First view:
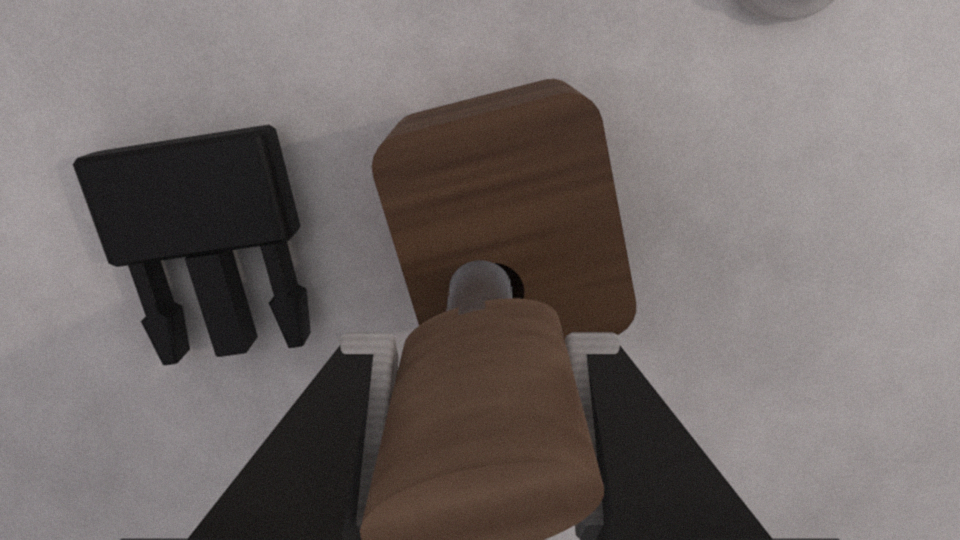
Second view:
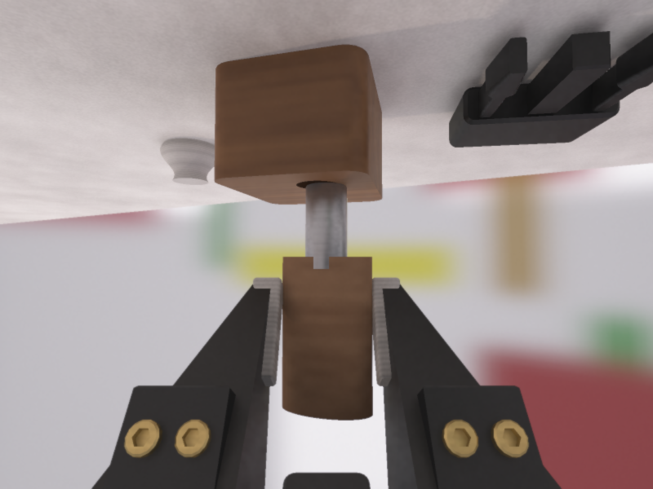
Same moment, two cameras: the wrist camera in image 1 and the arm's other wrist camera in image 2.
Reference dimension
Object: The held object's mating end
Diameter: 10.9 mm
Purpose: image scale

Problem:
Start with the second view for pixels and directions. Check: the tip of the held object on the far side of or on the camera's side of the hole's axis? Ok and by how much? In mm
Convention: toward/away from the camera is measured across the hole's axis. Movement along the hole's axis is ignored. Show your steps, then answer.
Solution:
The second view: tip at (326, 186), hole at (317, 185)
The first view: tip at (480, 288), hole at (492, 292)
Let g be the gap along the axis, d the offset away from the second view's camera, and s the offset to the right in the second view
s ≈ 2.2 mm
In the second view it looks 0.3 mm out along the axis: 0.98 g + 0.2 d = 0.3
In the first view it looks -0.9 mm out along the axis: 0.38 g - 0.92 d - 0.06 s = -0.9
Solving: g = 0.1 mm, d = 0.9 mm
Answer: Far side, 0.9 mm

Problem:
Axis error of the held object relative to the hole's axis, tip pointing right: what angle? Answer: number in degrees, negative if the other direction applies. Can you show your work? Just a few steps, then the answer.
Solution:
Tip at (326, 186)
50 mm back along its center line: (326, 378)
If it were straight, that would be at (326, 378)
The difference has a component of 0.0 px left
At about 3.87 px/mm, that's 0.0 / 3.87 = 0.0 mm
Its rear end leans asin(0.0 / 50) = 0° that way
Answer: 0

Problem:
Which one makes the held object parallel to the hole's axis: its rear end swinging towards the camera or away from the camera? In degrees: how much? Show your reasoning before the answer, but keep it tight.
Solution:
If it were straight, the held object would be seen about 79° from end-on
It's seen about 79° from end-on
Its rear end leans 79 - 79 = 0°
Answer: 0 degrees

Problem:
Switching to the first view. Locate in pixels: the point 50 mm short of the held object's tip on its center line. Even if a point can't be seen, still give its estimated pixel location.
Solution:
(480, 461)

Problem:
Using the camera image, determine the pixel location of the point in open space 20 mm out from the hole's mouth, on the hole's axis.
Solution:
(494, 343)

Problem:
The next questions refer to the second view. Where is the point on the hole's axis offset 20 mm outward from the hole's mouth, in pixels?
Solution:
(317, 261)

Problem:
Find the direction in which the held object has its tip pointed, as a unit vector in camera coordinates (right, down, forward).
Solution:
[0.00, -1.00, 0.04]

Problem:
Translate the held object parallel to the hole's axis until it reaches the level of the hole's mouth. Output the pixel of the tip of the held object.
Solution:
(326, 185)

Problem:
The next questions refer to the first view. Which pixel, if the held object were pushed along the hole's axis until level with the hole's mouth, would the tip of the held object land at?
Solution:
(480, 288)
